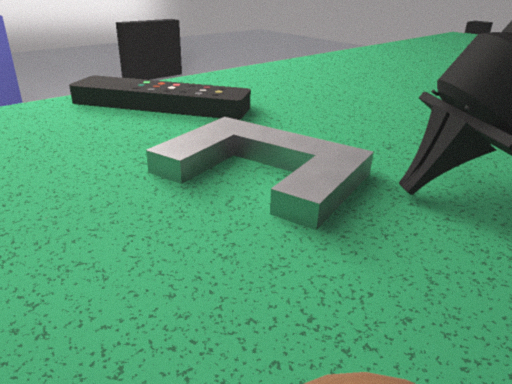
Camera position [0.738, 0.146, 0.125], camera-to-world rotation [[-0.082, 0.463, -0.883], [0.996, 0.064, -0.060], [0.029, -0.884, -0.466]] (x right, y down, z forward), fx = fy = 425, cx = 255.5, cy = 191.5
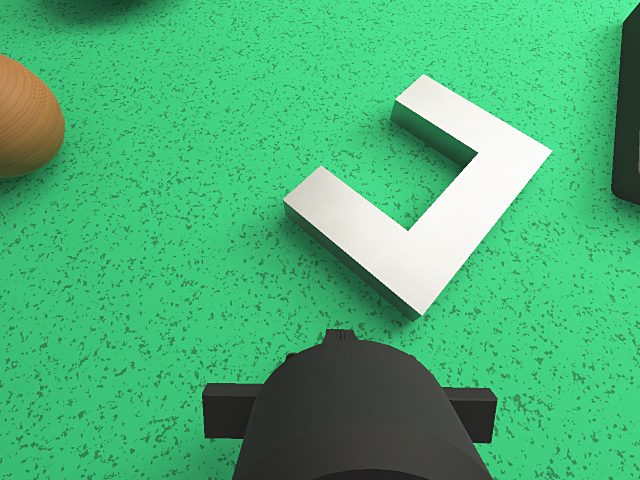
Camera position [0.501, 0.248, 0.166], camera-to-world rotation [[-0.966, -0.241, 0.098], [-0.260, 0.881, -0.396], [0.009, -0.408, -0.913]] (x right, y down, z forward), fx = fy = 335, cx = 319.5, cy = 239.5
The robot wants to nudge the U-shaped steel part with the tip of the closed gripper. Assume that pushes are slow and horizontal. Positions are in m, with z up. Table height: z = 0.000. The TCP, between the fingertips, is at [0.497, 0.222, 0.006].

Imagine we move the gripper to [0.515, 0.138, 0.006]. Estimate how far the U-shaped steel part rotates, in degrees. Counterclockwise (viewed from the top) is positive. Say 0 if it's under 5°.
-27
